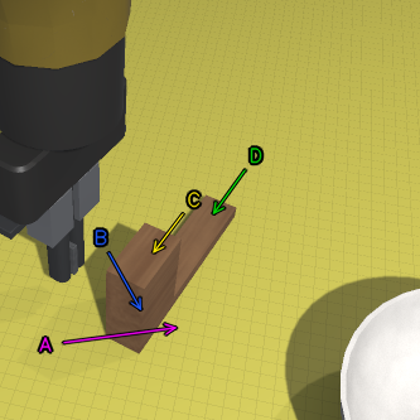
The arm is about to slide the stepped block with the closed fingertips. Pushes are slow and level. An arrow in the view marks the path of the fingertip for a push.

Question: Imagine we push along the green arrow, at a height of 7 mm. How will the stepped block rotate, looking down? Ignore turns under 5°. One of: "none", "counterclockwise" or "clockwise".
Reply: none
